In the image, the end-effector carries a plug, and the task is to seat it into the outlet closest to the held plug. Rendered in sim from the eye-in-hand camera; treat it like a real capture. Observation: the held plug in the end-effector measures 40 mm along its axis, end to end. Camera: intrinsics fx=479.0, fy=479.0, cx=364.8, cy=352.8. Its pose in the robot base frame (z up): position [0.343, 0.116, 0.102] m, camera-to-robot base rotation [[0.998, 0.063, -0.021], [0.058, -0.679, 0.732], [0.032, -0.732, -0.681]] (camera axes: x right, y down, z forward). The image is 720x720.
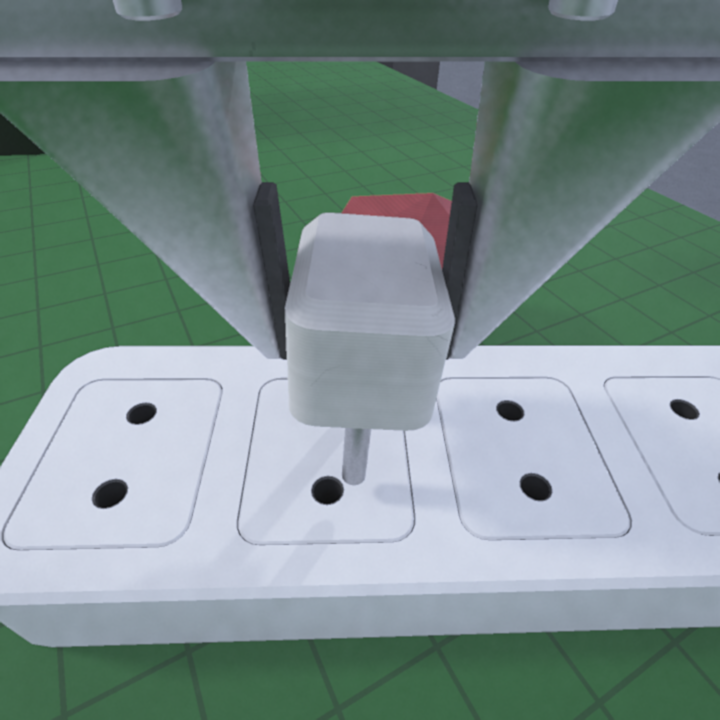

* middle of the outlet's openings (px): (328,448)
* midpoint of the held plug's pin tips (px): (354,437)
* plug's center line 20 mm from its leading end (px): (361,359)
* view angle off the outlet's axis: 36°
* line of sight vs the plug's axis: 41°
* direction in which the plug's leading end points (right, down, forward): [-0.08, 0.78, 0.63]
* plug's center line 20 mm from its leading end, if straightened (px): (356,364)
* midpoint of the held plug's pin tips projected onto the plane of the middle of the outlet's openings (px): (353,448)
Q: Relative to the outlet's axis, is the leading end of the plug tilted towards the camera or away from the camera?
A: towards
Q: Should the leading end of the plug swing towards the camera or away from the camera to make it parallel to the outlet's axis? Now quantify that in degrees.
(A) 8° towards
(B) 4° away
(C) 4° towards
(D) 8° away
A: B
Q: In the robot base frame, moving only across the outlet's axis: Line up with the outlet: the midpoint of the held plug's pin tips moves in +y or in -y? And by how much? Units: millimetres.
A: 0.5 mm -y
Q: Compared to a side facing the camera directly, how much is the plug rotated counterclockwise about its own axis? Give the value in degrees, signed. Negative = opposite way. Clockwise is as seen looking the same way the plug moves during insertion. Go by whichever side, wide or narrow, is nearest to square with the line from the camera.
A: 3
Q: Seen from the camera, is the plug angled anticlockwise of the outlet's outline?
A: No
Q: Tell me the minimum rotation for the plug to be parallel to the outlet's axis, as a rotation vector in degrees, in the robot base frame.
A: [4, -2, 0]
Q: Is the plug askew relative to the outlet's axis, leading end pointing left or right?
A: left
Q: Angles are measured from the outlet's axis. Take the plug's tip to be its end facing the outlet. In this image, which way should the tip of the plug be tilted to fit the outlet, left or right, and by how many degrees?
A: Right, 3 degrees
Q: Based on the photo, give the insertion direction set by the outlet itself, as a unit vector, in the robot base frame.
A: [0.00, 0.00, -1.00]
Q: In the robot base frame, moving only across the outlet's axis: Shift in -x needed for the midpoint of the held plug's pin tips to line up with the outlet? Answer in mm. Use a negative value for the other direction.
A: 5.1
